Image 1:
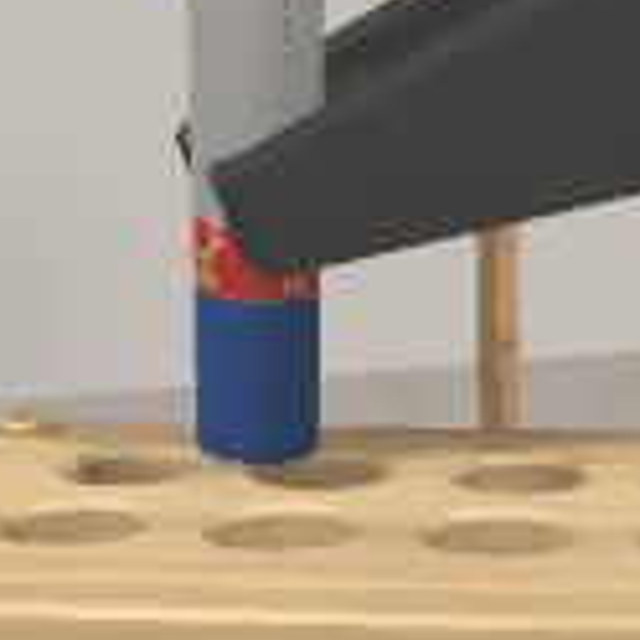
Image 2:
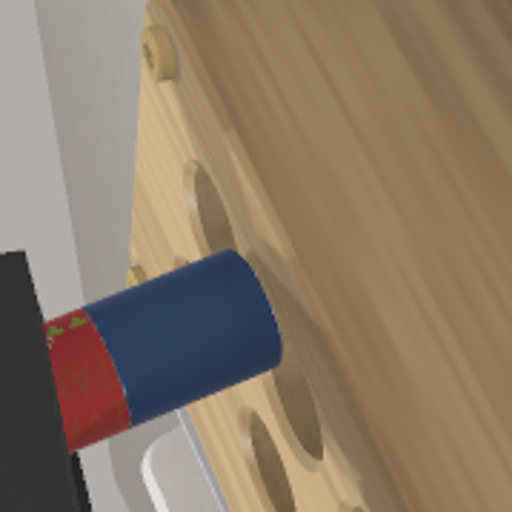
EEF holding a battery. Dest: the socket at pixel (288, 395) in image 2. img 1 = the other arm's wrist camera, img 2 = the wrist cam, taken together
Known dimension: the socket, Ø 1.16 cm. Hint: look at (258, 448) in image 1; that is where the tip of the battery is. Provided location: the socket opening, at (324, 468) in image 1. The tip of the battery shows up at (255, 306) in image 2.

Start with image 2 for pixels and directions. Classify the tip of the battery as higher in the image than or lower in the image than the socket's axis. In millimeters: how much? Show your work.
Tip at (255, 306), socket at (288, 395)
Gap along the axis ≈ 0.5 mm
Pushed straight in, it lands at (261, 304)
Its miss has a component of 94.8 px up in the image
Scale that way ≈ 12.36 px/mm
Offset = 94.8 / 12.36 = 7.7 mm
=> higher, 7.7 mm

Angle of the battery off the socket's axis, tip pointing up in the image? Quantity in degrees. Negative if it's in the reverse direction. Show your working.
Tip at (255, 306)
10 mm back along its center line: (144, 351)
If it were straight, that would be at (140, 342)
The difference has a component of 10.3 px down in the image
At about 12.45 px/mm, that's 10.3 / 12.45 = 0.8 mm
Its rear end leans asin(0.8 / 10) = 5° that way, so its tip points up in the image
=> 5

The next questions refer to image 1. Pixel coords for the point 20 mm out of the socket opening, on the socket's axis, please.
(310, 217)

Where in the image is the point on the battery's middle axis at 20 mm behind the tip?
(256, 205)

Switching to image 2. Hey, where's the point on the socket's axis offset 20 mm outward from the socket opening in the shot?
(57, 469)

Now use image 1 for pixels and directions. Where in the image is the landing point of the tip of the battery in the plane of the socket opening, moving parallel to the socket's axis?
(258, 455)

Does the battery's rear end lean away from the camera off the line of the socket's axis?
no

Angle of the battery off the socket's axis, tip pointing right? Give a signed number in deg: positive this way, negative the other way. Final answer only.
-4

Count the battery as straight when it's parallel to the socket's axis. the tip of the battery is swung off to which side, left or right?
left
